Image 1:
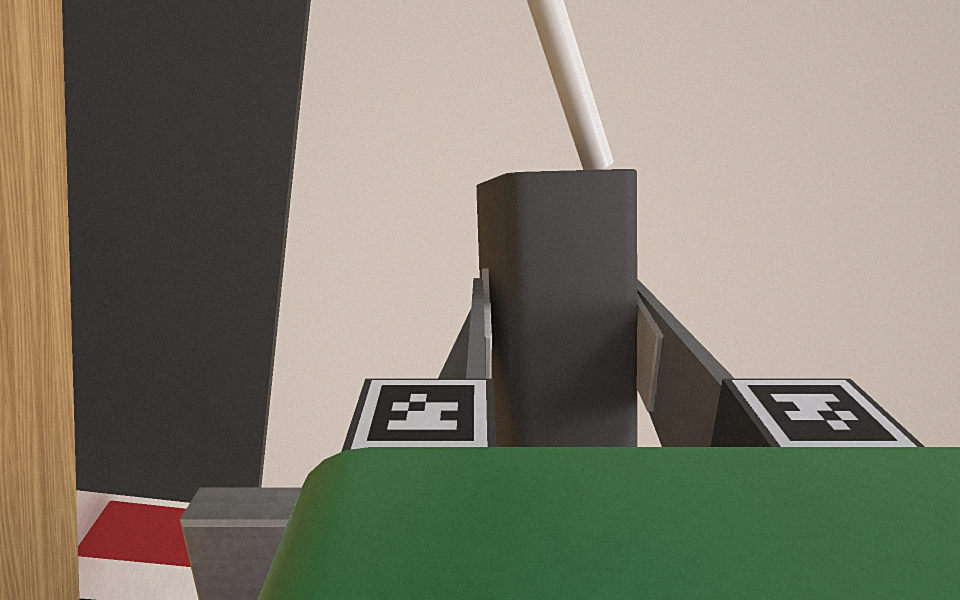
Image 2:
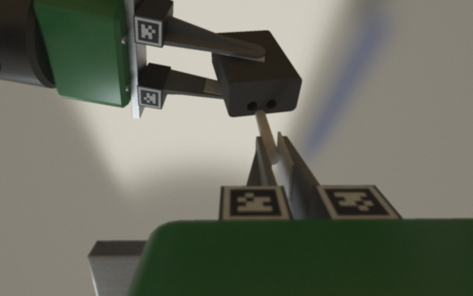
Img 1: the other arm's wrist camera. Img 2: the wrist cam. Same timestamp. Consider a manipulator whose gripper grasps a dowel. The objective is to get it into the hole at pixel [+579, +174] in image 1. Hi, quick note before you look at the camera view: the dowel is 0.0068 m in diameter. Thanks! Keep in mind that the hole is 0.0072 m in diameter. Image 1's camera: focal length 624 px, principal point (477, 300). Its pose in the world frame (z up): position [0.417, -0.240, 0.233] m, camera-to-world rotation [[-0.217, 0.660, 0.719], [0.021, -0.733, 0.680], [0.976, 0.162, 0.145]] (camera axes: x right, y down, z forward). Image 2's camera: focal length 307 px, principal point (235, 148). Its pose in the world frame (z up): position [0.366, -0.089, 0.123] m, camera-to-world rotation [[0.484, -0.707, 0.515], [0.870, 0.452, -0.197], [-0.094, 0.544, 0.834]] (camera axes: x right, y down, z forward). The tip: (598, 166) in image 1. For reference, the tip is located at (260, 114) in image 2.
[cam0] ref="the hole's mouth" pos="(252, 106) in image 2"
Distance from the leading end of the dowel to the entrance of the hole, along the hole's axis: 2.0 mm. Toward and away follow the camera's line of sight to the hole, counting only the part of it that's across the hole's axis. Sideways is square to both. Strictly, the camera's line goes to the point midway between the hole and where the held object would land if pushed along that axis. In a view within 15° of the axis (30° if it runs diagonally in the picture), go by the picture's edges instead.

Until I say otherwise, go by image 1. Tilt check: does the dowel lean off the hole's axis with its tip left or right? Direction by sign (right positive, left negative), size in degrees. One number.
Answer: 17
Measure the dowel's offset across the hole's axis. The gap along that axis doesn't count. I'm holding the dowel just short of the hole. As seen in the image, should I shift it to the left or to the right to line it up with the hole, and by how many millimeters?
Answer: To the left, 4.1 mm
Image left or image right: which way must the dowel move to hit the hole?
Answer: Image left
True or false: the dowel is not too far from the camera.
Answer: False
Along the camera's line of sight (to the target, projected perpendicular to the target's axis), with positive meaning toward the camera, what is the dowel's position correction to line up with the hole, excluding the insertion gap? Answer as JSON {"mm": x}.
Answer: {"mm": 6.8}
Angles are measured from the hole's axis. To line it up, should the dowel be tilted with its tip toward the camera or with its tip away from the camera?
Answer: Tilt it 19° with its tip toward the camera.
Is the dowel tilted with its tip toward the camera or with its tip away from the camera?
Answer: It's tilted 19° with its tip away from the camera.
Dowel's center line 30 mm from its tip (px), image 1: (554, 29)
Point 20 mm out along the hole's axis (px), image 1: (578, 77)
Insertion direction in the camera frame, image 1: [0.04, 0.99, 0.14]
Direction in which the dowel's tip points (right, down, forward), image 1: [0.37, 0.85, 0.37]
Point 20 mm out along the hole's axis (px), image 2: (260, 126)
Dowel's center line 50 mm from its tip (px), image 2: (268, 144)
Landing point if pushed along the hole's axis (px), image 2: (259, 112)
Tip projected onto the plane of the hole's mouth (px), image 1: (598, 175)
